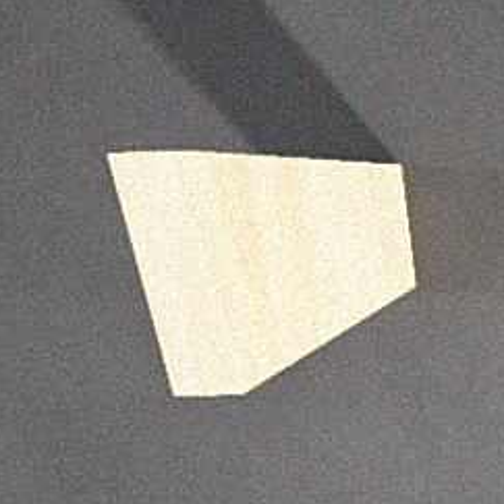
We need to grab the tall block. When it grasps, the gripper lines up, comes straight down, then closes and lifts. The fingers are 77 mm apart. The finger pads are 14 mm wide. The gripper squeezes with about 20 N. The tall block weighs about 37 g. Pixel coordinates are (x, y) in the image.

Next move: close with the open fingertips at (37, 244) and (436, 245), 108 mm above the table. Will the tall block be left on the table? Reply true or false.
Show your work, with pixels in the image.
Way in: clear.
The fingers overlap it by 20 mm from their tips.
Width at the pads: 12 mm
Once gripped, the pads press on it head-on.
Weight: about 37 g
Center of mass: (321, 245), 4 mm horizontally from the middle of where it's gripped
The pads can hold that.
Answer: false
